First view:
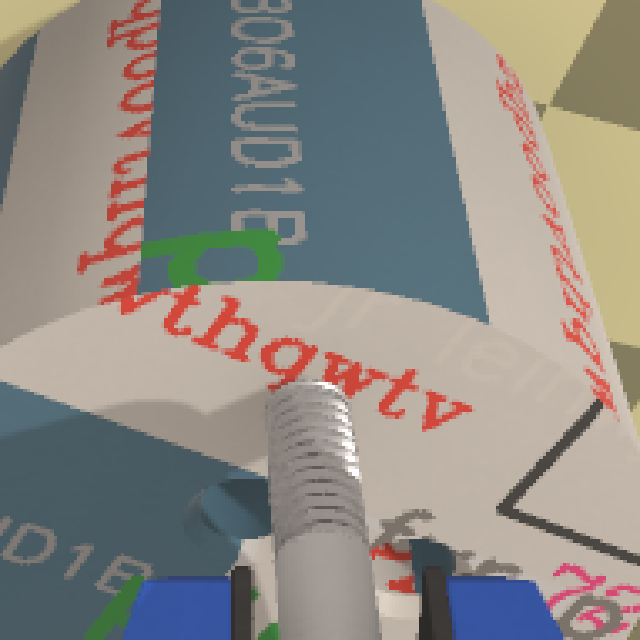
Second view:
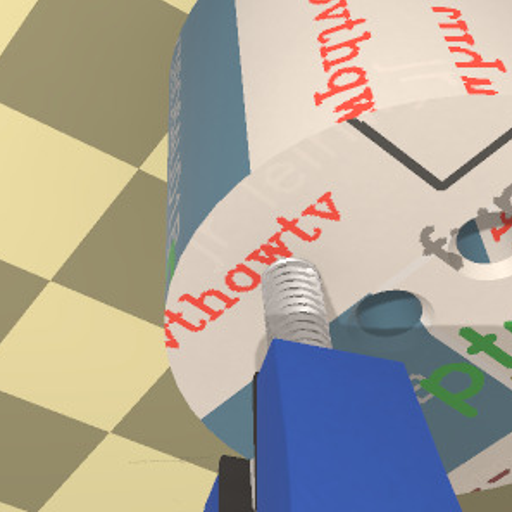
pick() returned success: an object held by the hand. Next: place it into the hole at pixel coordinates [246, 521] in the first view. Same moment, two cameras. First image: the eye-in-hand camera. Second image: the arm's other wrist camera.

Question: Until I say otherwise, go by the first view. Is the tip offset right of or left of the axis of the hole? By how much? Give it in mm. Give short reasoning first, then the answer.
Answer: Tip at [307, 407], hole at [246, 521]
Gap along the axis ≈ 0.2 mm
Pushed straight in, it lands at [307, 404]
Its miss has a component of 64.3 px right
Scale that way ≈ 14.35 px/mm
Offset = 64.3 / 14.35 = 4.5 mm
Final answer: Right, 4.5 mm
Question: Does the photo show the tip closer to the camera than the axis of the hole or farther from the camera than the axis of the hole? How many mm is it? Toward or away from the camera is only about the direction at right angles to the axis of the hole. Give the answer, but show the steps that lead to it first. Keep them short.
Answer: The first view: tip at [307, 407], hole at [246, 521]
The second view: tip at [290, 278], hole at [391, 322]
Let g be the gap along the axis, d the offset away from the first view's camera, and s the offset to the right in the first view
s ≈ 4.5 mm
In the first view it looks -6.9 mm out along the axis: 0.81 g + 0.59 d - 0.01 s = -6.9
In the second view it looks -8.7 mm across the axis (right is positive): 0.9 d + 0.44 s = -8.7
Solving: g = 0.2 mm, d = -11.9 mm
Final answer: Closer, 11.9 mm
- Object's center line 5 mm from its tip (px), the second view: [295, 319]
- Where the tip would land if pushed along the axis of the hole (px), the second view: [290, 276]
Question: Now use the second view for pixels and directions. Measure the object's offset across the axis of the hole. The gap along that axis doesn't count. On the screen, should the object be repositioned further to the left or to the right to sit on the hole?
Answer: It should be repositioned further to the right.
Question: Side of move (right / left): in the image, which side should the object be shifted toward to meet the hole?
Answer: Right
